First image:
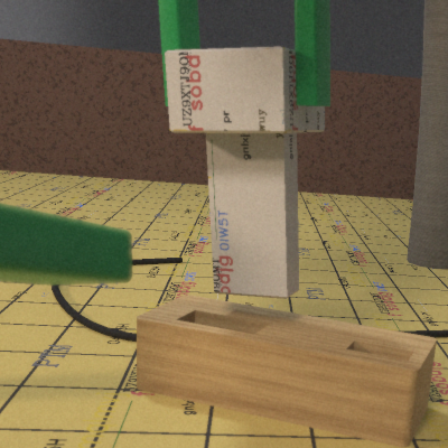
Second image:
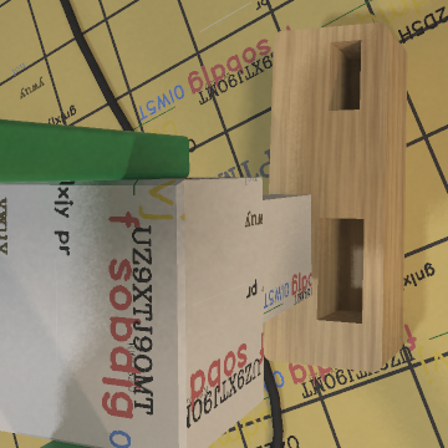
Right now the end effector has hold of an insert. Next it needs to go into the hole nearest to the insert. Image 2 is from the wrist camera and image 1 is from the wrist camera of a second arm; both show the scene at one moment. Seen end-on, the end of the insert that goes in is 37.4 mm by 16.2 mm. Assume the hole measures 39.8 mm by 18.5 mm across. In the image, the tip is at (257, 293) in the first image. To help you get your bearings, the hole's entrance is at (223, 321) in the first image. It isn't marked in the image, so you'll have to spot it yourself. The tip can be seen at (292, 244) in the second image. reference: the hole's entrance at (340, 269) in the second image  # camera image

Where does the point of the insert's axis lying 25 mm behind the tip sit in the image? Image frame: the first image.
(255, 241)
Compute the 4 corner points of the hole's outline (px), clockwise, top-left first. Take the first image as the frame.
(176, 319), (195, 310), (270, 323), (254, 334)
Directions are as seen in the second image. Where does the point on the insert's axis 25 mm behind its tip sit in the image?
(261, 253)
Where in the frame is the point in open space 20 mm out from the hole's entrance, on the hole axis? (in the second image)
(321, 274)
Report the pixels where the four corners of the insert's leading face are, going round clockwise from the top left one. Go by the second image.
(275, 197), (309, 197), (309, 291), (276, 289)
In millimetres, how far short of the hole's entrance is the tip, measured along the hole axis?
12 mm
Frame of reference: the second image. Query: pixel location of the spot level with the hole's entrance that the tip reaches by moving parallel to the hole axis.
(305, 242)
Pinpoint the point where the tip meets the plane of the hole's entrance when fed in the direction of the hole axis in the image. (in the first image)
(255, 317)
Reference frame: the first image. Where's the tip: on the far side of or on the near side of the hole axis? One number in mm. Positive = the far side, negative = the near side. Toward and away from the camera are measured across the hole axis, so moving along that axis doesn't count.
10
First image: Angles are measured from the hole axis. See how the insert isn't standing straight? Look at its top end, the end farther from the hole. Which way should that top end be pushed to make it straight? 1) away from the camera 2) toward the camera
2
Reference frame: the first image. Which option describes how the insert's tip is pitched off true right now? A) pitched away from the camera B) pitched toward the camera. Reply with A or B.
B
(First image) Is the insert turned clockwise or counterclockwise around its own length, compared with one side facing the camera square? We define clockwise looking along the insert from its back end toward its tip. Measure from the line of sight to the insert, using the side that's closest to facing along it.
Clockwise
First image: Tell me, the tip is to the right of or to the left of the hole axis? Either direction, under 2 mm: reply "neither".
Right
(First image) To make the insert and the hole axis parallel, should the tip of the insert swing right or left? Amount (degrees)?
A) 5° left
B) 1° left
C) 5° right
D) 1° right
A
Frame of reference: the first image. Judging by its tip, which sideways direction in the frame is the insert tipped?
Right
